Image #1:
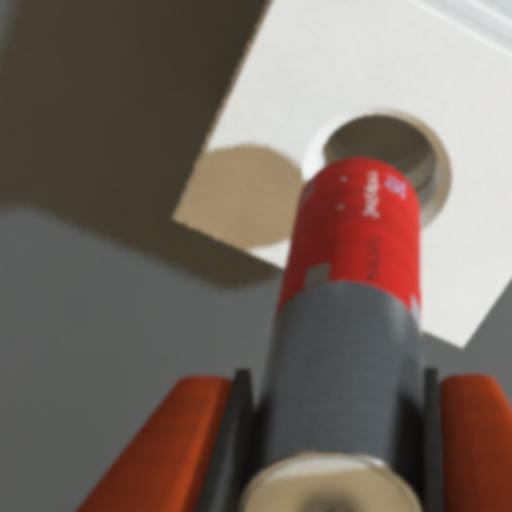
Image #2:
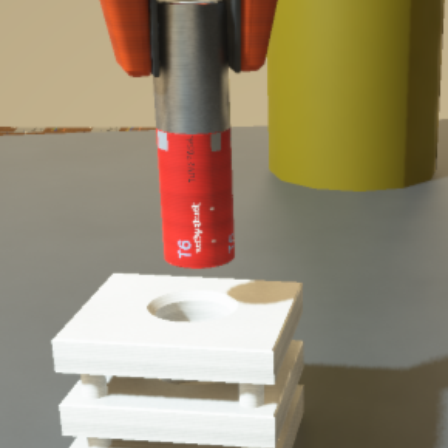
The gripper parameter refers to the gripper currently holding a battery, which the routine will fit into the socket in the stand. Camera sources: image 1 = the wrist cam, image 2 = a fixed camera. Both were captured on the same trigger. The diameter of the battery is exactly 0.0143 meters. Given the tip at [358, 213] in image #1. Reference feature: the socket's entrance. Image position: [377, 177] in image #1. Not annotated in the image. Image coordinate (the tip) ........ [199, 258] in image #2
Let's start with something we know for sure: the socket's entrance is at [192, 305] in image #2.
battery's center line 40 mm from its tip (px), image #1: [338, 437]
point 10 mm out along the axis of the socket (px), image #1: [375, 215]
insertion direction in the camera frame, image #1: [-0.01, -0.58, 0.81]
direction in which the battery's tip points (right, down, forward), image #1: [-0.01, -0.58, 0.81]
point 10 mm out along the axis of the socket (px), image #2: [190, 259]
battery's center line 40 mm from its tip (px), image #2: [189, 54]
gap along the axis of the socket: 10.2 mm
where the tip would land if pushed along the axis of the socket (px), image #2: [202, 305]
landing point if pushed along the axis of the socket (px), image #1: [362, 174]

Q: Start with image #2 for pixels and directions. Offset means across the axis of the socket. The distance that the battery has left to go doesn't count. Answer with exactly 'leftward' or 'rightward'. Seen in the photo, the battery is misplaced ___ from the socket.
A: rightward

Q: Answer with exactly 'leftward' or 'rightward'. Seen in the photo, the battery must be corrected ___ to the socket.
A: leftward

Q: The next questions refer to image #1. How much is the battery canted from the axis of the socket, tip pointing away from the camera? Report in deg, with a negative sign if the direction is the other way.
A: 0
